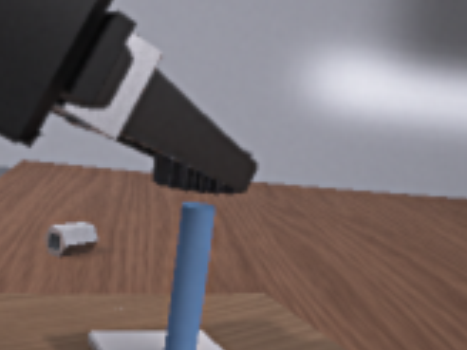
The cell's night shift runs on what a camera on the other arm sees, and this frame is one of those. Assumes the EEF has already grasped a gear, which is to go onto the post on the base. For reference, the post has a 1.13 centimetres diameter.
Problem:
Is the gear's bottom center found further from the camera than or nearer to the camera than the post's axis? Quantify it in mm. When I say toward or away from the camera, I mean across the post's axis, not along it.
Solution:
Hard to tell from this view: somewhere between 8 mm nearer and 14 mm further. I'd look again from closer, or from another side.

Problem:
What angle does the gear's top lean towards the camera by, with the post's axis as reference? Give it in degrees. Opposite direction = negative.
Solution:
0

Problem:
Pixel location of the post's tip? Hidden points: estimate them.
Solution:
(198, 205)

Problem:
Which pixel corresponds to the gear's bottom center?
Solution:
(199, 185)

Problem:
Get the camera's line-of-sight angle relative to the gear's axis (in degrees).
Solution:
81 deg

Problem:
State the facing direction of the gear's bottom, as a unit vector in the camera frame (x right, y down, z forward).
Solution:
[-0.09, 0.99, 0.07]

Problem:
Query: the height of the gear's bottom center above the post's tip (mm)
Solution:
7 mm

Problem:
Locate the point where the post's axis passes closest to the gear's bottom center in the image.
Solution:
(200, 185)

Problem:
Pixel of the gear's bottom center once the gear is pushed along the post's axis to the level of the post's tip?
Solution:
(197, 205)
